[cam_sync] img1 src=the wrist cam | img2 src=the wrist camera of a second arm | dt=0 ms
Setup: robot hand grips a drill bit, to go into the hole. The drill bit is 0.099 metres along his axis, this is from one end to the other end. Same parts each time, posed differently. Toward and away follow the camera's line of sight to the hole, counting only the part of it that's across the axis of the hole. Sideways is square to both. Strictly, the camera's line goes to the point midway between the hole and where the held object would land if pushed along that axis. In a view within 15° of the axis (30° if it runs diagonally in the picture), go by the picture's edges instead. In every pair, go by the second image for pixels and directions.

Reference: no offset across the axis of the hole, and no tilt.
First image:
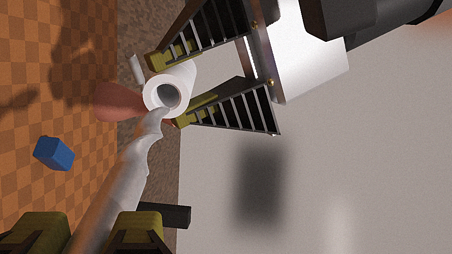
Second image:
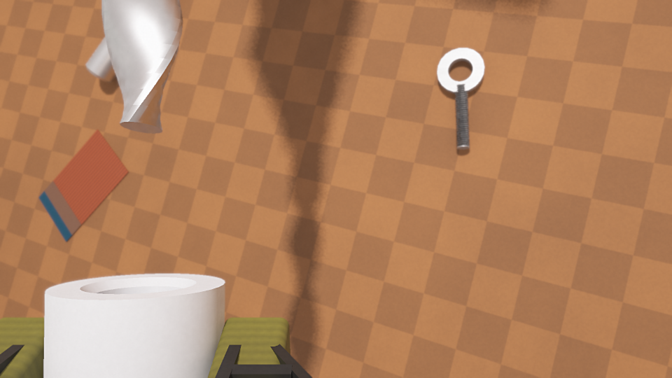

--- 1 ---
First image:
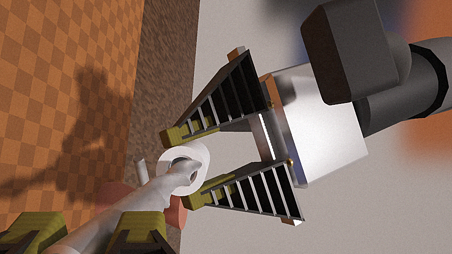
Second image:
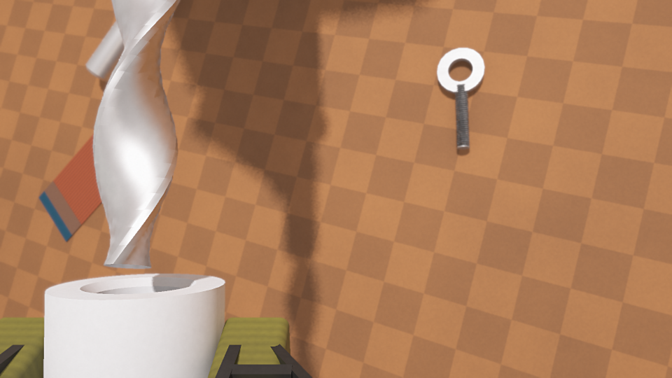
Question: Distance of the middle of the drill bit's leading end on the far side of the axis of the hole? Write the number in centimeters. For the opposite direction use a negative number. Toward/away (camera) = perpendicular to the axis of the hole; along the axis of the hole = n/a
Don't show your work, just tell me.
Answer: -0.54
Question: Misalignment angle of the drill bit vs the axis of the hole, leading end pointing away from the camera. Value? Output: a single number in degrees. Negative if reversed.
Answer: -9.6

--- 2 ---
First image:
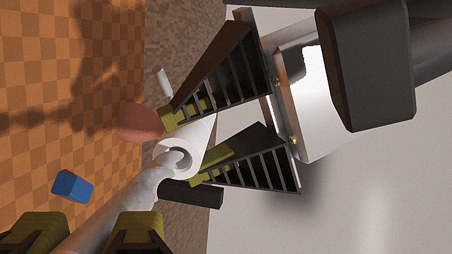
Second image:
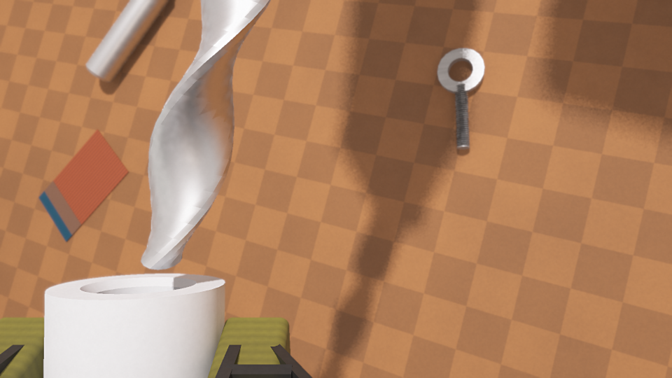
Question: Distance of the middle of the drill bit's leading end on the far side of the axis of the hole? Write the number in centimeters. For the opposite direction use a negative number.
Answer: -0.17
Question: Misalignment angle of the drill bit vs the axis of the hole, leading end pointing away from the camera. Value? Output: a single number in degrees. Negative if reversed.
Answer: +14.5

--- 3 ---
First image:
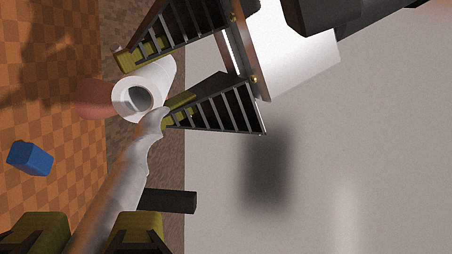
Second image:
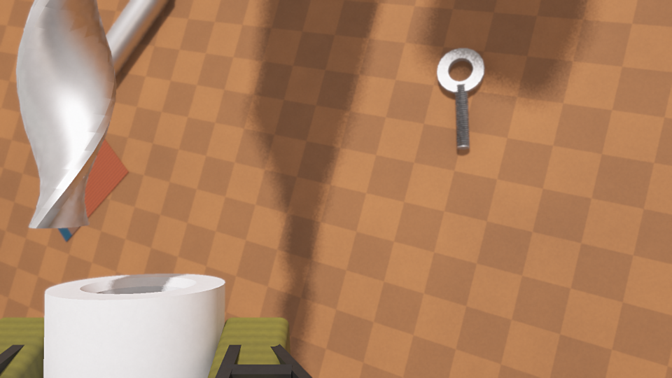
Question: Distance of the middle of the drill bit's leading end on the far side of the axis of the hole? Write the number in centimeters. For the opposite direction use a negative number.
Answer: -0.64
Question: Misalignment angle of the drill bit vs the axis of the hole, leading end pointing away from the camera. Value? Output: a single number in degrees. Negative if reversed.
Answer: +2.1

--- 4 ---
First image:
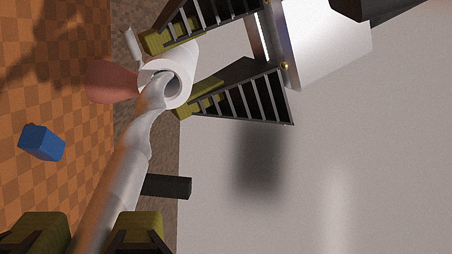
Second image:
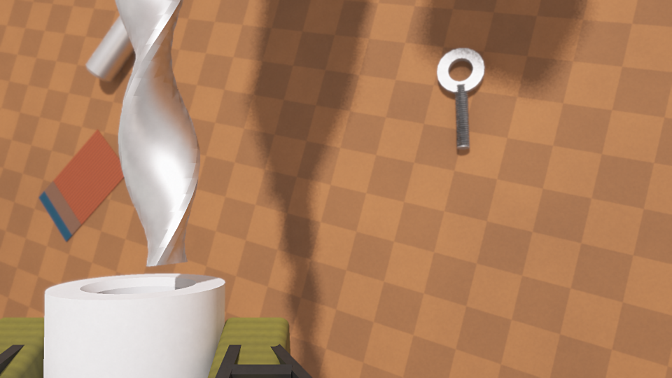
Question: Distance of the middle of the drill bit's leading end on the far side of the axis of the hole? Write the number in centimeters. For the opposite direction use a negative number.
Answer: -0.27
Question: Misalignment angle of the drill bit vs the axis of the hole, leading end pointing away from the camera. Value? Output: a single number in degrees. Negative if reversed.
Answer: -5.7

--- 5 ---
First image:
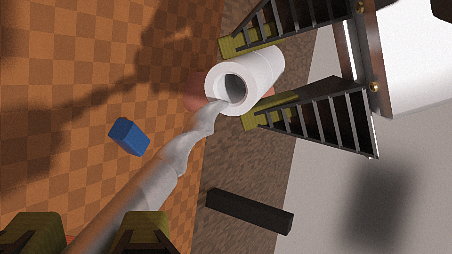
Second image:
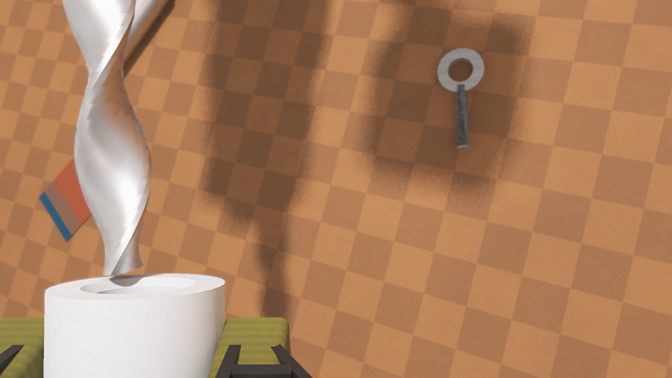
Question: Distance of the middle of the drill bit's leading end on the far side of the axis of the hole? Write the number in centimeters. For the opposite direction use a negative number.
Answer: +0.91
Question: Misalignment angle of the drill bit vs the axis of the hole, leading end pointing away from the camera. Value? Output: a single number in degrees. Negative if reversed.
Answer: +0.9
